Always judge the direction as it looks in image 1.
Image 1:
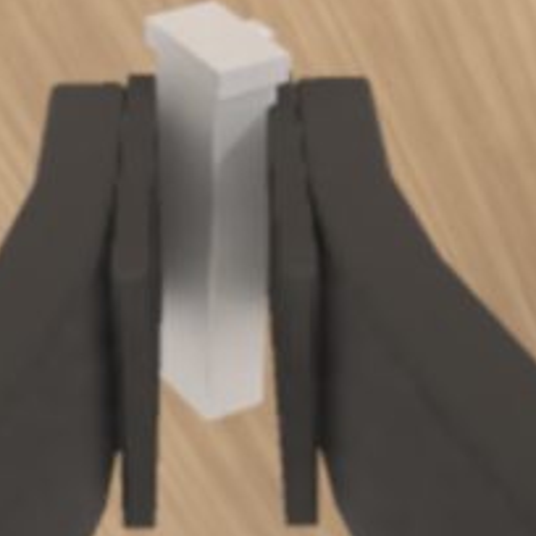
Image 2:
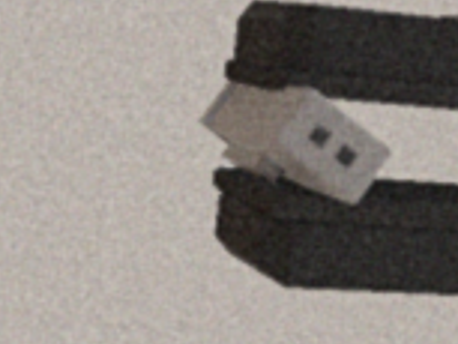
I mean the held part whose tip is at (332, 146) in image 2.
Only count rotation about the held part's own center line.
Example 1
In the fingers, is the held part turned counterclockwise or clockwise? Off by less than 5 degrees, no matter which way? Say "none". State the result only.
counterclockwise
